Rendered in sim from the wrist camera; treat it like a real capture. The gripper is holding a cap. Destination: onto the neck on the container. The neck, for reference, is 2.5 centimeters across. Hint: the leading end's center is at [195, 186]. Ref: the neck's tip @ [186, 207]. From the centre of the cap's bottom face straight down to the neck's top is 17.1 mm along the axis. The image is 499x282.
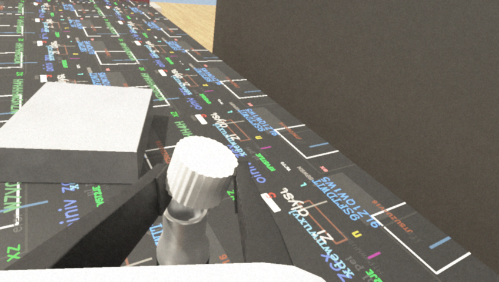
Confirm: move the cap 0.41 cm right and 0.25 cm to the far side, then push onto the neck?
No. That move goes the wrong way. Tilt the cap's back end 14° left, pivoting on its leading end. Shift the cap 0.41 cm left and 0.25 cm to the far side. Then guide it straight on.
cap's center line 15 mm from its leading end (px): [203, 165]
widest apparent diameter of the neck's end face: 44 px
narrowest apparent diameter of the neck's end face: 30 px
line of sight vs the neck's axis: 47°
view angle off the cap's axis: 50°
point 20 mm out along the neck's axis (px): [187, 179]
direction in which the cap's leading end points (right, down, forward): [-0.38, 0.79, 0.48]
